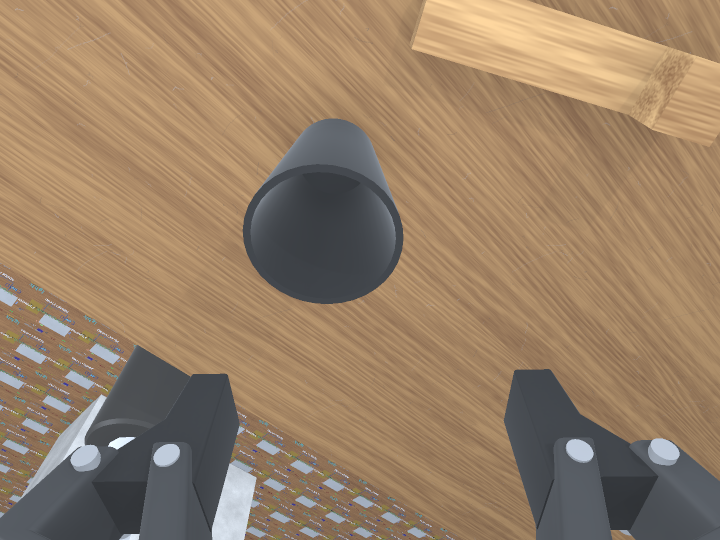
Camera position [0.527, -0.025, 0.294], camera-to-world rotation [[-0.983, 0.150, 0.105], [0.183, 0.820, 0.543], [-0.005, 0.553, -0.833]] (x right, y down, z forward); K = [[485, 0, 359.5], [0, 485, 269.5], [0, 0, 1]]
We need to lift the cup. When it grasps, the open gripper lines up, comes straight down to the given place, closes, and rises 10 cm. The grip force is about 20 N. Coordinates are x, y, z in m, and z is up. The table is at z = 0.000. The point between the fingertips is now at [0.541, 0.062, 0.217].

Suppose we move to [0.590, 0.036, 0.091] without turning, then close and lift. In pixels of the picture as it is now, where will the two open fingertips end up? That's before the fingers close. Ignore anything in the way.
[171, 147] and [319, 144]

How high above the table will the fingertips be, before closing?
0.091 m

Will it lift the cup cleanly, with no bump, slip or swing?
No

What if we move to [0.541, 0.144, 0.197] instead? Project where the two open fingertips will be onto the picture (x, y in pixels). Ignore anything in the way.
[320, 511] and [498, 509]

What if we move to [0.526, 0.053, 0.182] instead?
[303, 276] and [531, 272]

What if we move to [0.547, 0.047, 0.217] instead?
[187, 356] and [481, 352]
